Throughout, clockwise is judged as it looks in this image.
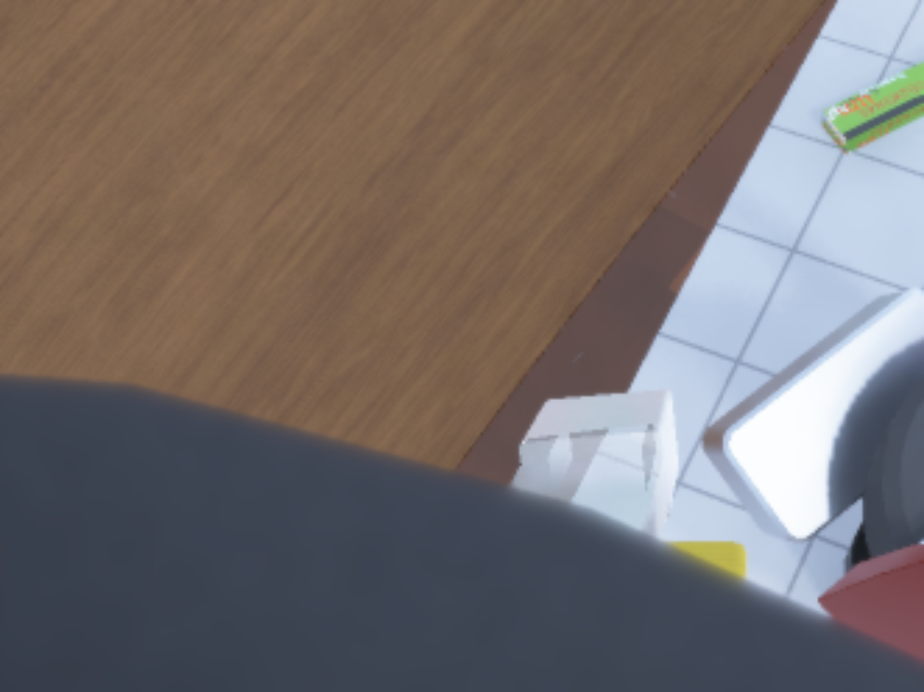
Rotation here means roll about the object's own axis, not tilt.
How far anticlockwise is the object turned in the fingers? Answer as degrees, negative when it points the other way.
6
